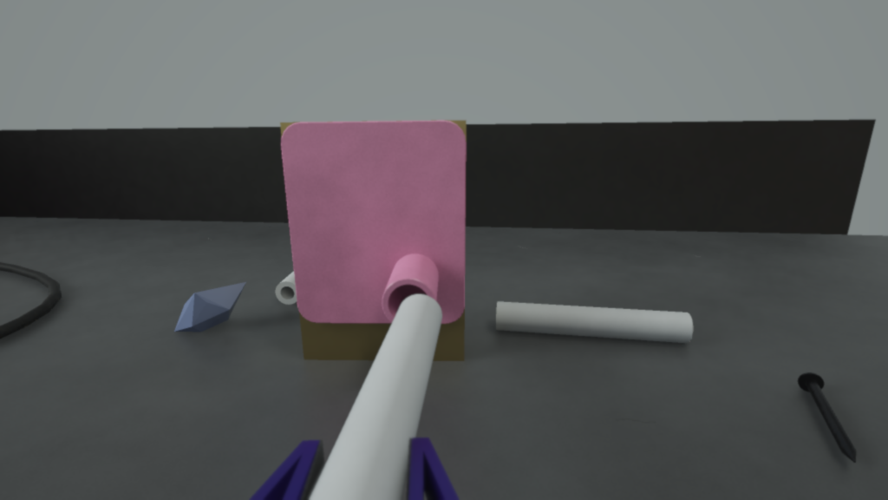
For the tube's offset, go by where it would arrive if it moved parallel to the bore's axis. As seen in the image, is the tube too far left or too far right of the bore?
Too far right
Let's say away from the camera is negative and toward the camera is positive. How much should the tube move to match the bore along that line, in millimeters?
-2.0 mm
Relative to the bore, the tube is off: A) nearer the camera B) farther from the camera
A
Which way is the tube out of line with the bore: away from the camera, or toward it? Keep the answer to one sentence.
It is out of line toward the camera.
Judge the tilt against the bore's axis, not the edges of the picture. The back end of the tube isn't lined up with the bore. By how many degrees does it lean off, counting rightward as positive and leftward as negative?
-4°
